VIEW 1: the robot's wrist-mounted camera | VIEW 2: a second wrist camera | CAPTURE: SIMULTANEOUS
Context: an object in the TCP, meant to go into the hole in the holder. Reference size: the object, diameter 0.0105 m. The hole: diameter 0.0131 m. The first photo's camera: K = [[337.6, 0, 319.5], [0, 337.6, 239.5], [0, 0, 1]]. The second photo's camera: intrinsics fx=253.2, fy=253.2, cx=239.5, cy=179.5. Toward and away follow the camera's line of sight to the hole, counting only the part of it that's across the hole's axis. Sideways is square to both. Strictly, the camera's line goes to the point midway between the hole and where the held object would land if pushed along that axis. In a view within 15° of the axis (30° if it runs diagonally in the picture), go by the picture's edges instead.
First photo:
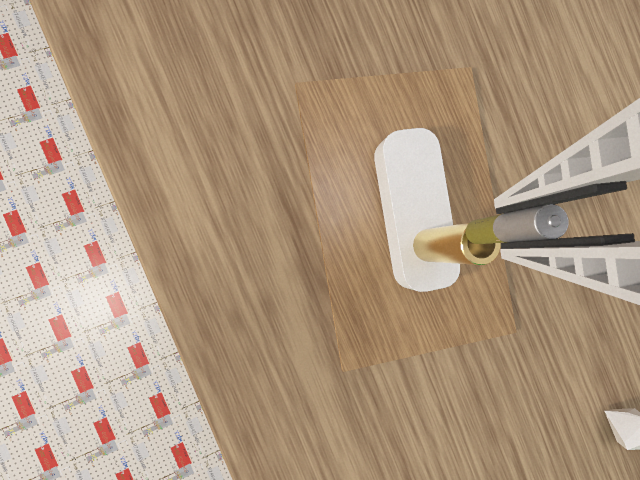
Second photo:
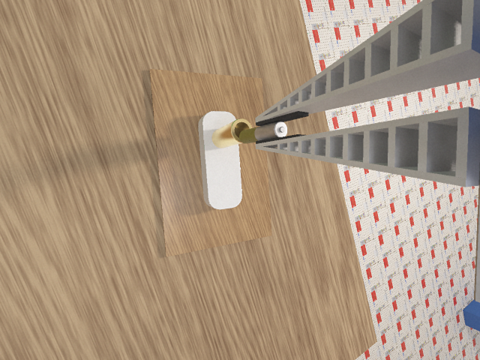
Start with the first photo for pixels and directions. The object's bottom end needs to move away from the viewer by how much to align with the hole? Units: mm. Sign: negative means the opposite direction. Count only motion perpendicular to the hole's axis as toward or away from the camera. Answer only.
2.0
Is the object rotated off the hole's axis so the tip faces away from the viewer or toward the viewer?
Away
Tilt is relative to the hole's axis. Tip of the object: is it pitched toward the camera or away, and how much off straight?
Away, 6°
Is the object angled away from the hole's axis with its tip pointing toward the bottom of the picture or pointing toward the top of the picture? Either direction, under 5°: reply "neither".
neither
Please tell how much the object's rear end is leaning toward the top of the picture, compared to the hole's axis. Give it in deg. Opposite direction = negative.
1
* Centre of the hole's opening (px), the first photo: (481, 243)
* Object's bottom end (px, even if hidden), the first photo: (477, 231)
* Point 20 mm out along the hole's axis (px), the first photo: (515, 241)
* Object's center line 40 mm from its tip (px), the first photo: (542, 222)
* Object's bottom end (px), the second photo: (244, 137)
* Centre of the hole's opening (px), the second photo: (242, 130)
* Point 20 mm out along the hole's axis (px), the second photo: (254, 126)
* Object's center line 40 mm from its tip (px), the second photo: (277, 130)
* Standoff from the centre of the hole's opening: 0.7 mm
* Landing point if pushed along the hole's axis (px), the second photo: (244, 137)
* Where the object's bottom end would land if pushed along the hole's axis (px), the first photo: (476, 232)
